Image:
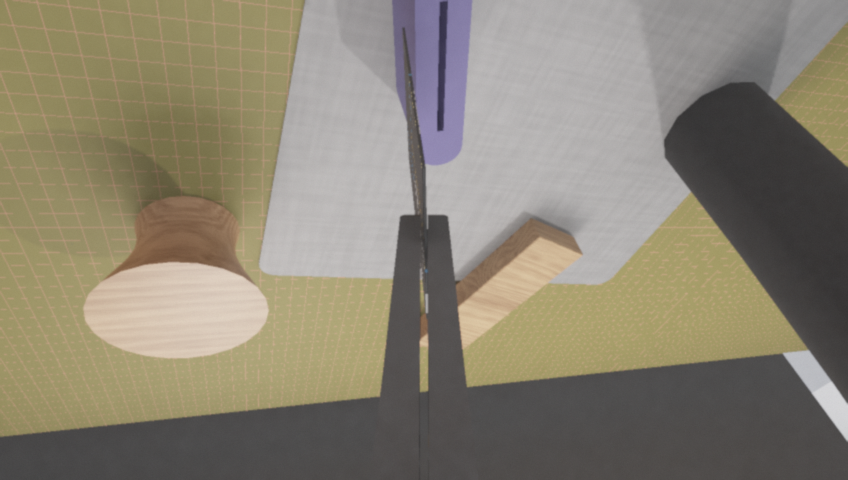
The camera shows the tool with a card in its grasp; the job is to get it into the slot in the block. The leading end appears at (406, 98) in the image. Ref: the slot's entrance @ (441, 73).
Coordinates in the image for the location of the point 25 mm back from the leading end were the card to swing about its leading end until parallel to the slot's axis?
(420, 139)
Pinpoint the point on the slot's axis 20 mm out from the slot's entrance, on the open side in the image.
(455, 102)
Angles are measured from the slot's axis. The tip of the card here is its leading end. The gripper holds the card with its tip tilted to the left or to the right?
The tip is tilted to the right.
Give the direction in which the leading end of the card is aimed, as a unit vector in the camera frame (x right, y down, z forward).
[-0.08, -0.67, 0.74]
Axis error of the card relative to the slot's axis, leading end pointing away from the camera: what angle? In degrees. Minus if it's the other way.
+10
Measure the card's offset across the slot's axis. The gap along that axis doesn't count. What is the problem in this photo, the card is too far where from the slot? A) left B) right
A
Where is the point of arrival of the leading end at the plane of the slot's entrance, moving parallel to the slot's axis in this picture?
(403, 88)
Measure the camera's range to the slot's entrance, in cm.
21.3 cm
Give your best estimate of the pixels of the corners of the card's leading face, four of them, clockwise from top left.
(402, 31), (404, 31), (410, 155), (408, 155)
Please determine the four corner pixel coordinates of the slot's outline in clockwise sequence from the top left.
(439, 1), (448, 0), (443, 130), (436, 131)
